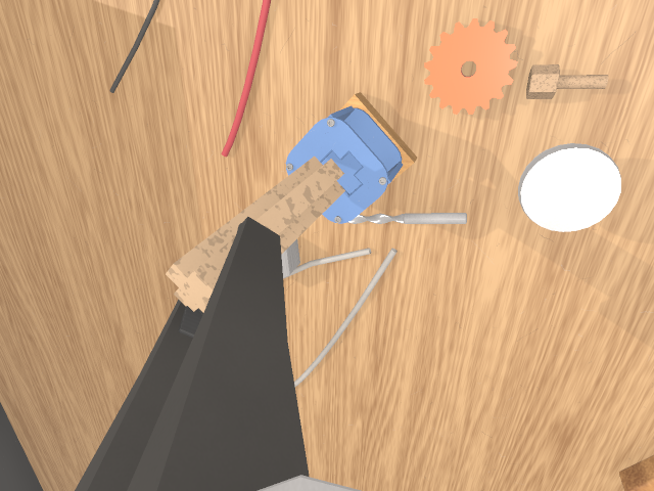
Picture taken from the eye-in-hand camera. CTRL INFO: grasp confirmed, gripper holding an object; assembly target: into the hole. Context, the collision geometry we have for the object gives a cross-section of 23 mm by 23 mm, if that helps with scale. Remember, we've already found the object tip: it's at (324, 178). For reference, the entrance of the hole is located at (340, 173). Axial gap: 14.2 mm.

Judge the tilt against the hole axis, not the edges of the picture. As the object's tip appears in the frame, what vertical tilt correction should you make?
Tip tilted down
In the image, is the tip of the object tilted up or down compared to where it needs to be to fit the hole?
up
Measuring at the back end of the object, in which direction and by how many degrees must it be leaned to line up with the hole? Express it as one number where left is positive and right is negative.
-10°
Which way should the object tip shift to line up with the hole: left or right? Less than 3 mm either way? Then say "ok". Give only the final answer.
right
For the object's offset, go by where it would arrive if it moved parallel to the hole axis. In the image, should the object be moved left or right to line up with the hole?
Right
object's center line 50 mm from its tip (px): (266, 229)
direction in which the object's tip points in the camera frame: [0.48, -0.54, 0.69]
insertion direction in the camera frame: [0.33, -0.42, 0.85]
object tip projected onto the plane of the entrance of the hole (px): (333, 171)
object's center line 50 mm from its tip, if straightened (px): (282, 212)
